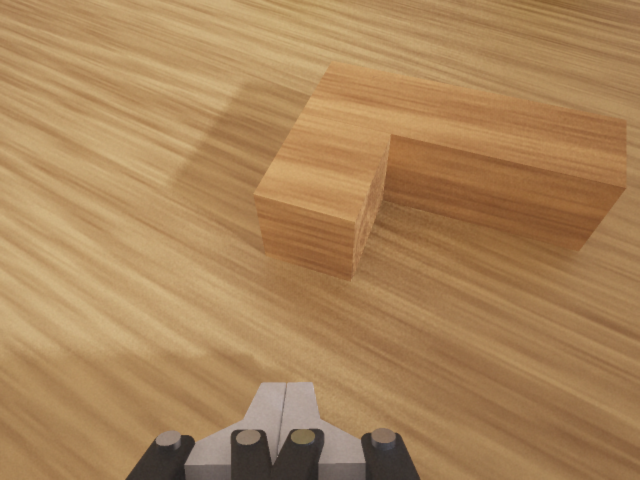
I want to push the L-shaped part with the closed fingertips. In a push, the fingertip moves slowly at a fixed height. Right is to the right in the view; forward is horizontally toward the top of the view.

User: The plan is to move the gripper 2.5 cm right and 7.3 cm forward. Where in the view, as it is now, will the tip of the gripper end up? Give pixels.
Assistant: [372, 181]

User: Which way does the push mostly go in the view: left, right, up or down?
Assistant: up

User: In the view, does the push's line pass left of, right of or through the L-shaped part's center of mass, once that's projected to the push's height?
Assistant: Left of it

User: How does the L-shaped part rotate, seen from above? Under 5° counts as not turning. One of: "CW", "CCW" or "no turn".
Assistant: CW

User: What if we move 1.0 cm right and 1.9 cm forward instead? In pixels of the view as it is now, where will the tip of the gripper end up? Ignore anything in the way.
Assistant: [328, 334]

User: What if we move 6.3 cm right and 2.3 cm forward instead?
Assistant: [524, 317]
